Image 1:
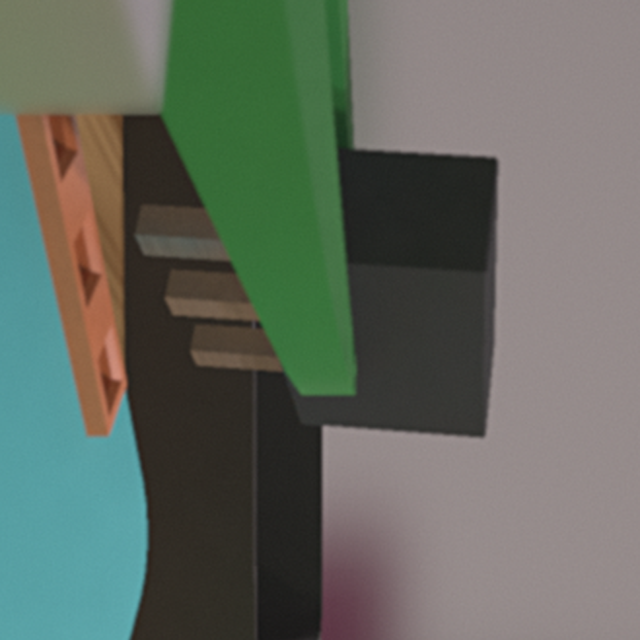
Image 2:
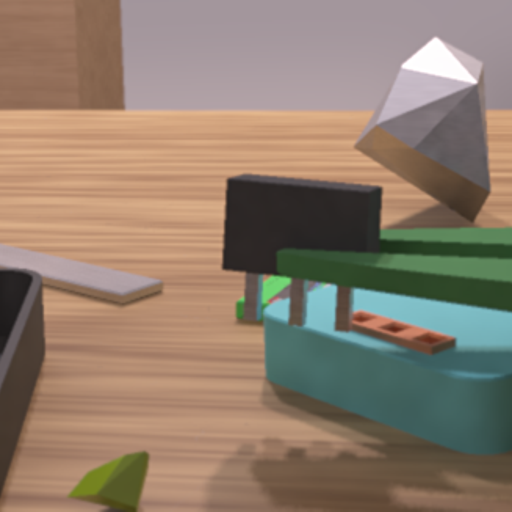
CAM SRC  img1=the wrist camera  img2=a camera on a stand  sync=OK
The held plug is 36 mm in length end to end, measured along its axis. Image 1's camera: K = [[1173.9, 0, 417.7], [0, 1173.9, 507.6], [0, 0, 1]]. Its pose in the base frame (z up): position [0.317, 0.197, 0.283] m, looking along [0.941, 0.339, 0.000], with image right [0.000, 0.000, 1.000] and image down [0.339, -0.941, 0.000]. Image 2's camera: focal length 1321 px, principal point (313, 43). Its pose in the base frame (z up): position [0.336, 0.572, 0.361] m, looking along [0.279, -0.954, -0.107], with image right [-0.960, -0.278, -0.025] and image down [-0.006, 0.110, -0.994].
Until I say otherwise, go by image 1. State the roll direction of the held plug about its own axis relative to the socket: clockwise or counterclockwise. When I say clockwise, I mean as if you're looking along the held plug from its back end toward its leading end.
Counterclockwise
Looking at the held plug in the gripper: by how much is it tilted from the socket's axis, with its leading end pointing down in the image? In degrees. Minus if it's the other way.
-4
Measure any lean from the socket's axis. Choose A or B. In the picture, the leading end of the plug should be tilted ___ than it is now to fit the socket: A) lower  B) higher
A
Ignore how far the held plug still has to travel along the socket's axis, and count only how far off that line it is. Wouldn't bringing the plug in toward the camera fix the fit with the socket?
Yes
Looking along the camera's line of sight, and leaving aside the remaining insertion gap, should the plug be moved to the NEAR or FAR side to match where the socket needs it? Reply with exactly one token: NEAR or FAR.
NEAR
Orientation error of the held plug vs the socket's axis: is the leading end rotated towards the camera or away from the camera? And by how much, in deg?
Away, 6°
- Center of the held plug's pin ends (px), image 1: (172, 292)
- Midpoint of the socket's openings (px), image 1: (88, 259)
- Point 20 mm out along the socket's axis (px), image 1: (309, 259)
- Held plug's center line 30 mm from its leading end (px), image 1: (439, 310)
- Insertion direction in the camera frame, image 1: [-1.00, 0.00, 0.00]
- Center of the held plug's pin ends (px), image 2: (297, 324)
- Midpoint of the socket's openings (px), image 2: (394, 327)
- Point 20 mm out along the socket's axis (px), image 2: (393, 250)
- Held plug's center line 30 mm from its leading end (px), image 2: (303, 204)
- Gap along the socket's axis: 2.4 mm
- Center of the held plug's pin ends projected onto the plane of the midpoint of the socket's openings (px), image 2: (297, 333)
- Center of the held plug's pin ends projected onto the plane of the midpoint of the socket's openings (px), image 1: (150, 292)
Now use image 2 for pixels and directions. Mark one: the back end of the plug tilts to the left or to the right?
right
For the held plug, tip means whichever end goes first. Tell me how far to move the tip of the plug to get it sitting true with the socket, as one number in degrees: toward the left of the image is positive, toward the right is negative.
-4°
